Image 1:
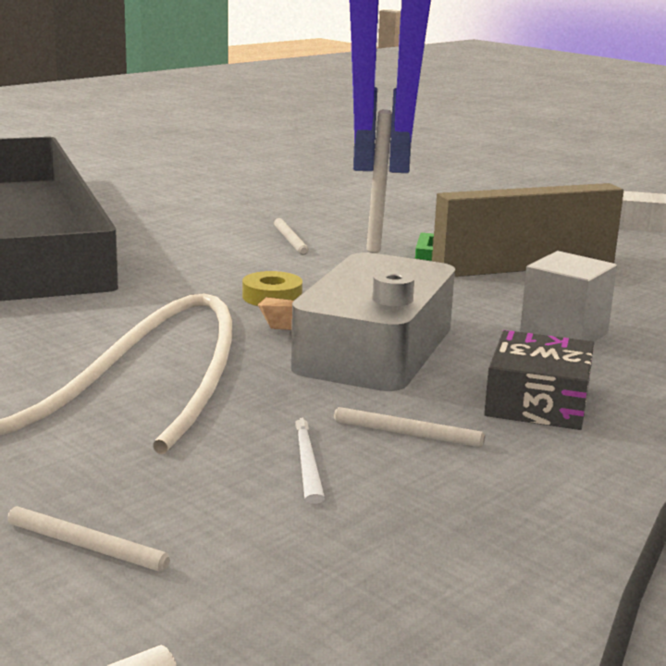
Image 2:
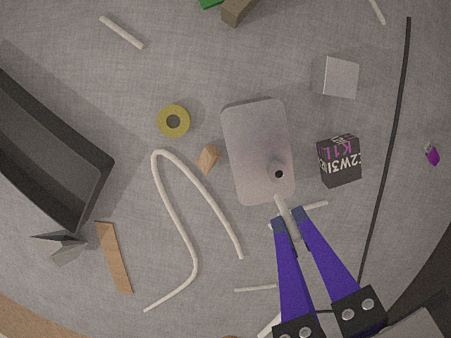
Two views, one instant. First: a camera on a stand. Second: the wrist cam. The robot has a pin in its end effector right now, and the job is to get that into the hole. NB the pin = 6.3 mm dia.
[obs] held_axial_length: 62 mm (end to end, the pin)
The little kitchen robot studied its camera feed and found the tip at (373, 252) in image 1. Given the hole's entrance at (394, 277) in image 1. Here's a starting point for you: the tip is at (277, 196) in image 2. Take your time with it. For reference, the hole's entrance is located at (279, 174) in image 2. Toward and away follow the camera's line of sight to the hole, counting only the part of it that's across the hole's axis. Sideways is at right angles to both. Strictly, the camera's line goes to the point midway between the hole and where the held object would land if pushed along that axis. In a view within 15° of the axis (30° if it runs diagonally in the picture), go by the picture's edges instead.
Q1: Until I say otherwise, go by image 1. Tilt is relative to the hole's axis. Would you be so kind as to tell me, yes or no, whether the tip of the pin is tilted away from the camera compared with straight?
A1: No
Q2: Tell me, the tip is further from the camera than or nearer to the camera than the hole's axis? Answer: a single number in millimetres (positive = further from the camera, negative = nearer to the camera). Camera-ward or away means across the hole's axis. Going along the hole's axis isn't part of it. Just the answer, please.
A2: -10.2
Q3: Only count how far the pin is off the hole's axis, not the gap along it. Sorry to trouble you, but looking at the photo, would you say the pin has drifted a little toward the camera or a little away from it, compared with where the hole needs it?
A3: toward
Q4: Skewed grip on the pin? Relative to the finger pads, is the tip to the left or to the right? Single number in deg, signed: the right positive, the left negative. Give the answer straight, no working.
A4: -2
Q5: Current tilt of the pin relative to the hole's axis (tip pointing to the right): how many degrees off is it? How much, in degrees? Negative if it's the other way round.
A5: -2
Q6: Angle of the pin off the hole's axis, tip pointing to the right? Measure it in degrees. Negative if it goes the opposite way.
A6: -2
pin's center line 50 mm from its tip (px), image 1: (383, 138)
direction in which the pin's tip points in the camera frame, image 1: [-0.07, 0.95, 0.32]
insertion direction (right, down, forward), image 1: [-0.03, 0.93, 0.36]
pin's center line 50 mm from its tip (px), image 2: (293, 229)
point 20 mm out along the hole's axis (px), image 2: (284, 184)
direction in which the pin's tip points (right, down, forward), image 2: [-0.01, -0.31, 0.95]
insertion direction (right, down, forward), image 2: [0.00, -0.37, 0.93]
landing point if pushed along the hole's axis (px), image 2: (274, 188)
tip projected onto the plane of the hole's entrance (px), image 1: (371, 283)
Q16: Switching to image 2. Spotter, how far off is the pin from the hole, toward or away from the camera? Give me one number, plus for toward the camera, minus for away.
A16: -10.4 mm
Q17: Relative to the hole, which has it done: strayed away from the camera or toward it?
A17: away
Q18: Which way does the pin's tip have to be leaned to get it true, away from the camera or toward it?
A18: Toward
